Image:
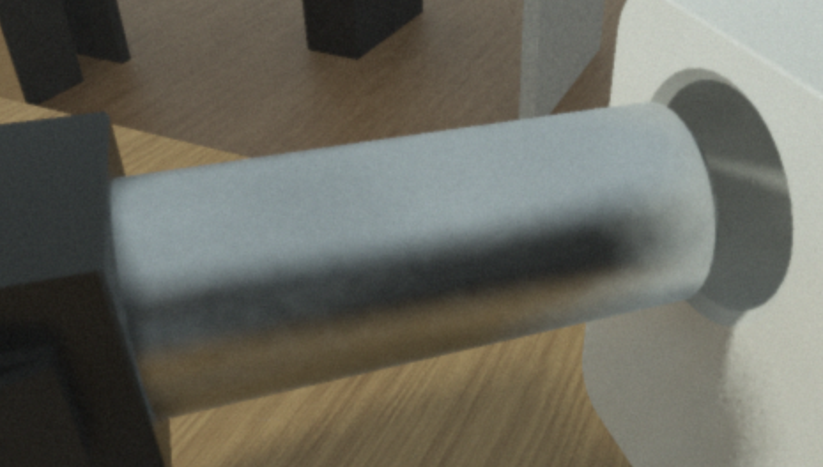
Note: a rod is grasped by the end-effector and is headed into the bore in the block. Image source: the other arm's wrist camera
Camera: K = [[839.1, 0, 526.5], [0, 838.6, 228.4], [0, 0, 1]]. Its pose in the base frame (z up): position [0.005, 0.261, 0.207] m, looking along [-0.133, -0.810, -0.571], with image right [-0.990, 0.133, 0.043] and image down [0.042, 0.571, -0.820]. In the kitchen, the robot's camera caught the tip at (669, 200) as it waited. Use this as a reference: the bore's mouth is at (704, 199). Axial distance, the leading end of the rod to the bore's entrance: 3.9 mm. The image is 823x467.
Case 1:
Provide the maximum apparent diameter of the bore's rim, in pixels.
236 px
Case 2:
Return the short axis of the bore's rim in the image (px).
132 px
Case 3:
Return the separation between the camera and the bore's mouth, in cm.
13.2 cm
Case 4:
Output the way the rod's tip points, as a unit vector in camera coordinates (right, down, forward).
[0.93, -0.17, 0.32]
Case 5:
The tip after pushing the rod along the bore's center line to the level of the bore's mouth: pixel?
(690, 195)
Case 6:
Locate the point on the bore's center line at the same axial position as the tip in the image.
(683, 204)
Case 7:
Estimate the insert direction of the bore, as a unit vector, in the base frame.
[-0.96, -0.28, 0.00]
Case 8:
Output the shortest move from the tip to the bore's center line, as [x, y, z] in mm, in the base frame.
[-1.0, 3.6, 1.5]
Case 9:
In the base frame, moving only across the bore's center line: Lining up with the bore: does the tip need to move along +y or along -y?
+y
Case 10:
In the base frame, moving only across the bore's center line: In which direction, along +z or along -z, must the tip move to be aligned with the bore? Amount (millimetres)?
+z, 1.5 mm
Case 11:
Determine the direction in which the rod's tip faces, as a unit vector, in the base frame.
[-0.97, -0.23, 0.00]
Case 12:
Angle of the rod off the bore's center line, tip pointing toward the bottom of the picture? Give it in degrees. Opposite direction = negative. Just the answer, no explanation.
2
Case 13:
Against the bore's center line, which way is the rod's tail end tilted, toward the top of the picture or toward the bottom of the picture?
up
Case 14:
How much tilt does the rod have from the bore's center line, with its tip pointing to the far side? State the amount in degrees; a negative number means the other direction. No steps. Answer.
-2
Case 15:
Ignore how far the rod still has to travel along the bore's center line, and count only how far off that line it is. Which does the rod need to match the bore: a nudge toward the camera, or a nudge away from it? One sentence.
It needs a nudge toward the camera.
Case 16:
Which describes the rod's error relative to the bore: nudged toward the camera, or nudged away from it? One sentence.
It's nudged away from the camera.
